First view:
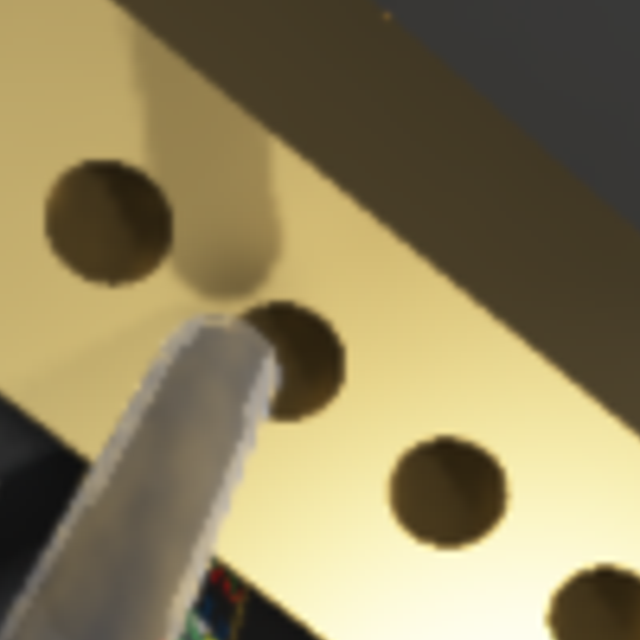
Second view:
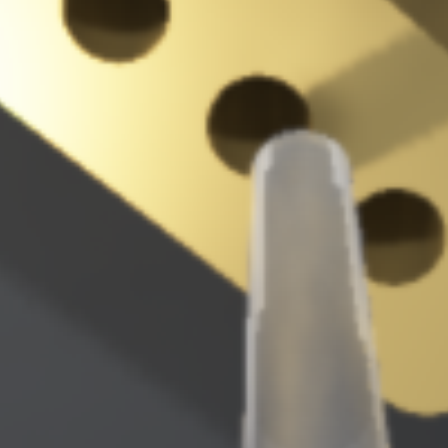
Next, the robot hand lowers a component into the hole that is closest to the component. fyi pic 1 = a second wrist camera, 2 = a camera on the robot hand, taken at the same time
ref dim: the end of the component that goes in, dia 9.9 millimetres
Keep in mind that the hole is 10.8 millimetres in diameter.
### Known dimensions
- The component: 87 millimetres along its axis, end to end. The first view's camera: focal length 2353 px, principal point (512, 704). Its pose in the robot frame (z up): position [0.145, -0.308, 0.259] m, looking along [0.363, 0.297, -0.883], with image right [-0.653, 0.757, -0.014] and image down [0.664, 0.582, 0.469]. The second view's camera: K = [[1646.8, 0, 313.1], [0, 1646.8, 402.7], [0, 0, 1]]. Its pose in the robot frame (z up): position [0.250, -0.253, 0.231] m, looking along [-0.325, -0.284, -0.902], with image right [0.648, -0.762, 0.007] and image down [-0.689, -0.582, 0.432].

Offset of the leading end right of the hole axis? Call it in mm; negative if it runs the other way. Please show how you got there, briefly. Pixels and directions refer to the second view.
Leading end at (301, 175), hole at (259, 127)
Gap along the axis ≈ 8.5 mm
Pushed straight in, it lands at (301, 150)
Its miss has a component of 43.0 px right
Scale that way ≈ 9.83 px/mm
Offset = 43.0 / 9.83 = 4.4 mm
Final answer: 4.4
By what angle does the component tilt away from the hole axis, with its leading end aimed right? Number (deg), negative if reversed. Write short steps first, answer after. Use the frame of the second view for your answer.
Leading end at (301, 175)
50 mm back along its center line: (314, 420)
If it were straight, that would be at (301, 394)
The difference has a component of 15.0 px right
At about 14.2 px/mm, that's 15.0 / 14.2 = 1.1 mm
Its rear end leans asin(1.1 / 50) = 1° that way, so its leading end points left
Final answer: -1
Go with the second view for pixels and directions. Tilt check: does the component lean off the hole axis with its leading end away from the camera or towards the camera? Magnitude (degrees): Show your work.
Leading end at (301, 175)
50 mm back along its center line: (314, 420)
If it were straight, that would be at (301, 394)
The difference has a component of 25.0 px away from the camera
At about 12.8 px/mm, that's 25.0 / 12.8 = 2.0 mm
Its rear end leans asin(2.0 / 50) = 2° that way, so its leading end points towards the camera
Final answer: Towards, 2°
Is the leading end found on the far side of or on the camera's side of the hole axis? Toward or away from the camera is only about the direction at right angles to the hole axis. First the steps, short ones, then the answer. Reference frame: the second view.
The second view: leading end at (301, 175), hole at (259, 127)
The first view: leading end at (219, 369), hole at (283, 362)
Let g be the gap along the axis, d the offset away from the second view's camera, and s the offset to the right in the second view
s ≈ 4.4 mm
In the second view it looks 4.3 mm out along the axis: 0.28 g + 0.96 d - 0.04 s = 4.3
In the first view it looks 2.0 mm out along the axis: 0.35 g - 0.9 d + 0.24 s = 2.0
Solving: g = 8.4 mm, d = 2.2 mm
Final answer: Far side
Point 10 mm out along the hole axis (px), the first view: (270, 404)
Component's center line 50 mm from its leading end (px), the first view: (102, 613)
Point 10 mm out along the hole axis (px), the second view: (256, 156)
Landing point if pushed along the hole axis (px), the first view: (231, 334)
